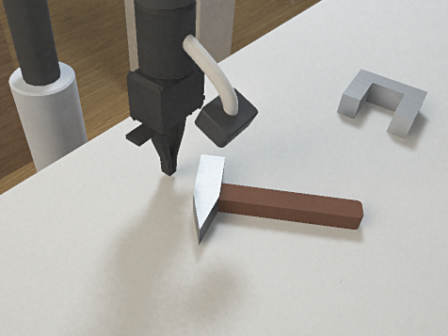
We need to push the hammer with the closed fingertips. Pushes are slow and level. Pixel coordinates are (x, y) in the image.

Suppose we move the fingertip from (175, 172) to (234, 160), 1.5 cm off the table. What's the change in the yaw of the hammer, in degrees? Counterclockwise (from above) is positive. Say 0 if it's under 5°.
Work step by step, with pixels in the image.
In the image, it goes mostly right.
The center of mass is at (214, 192).
The push's line passes above the center of mass.
Pushing right, above the center of mass, turns it clockwise.
Answer: -37
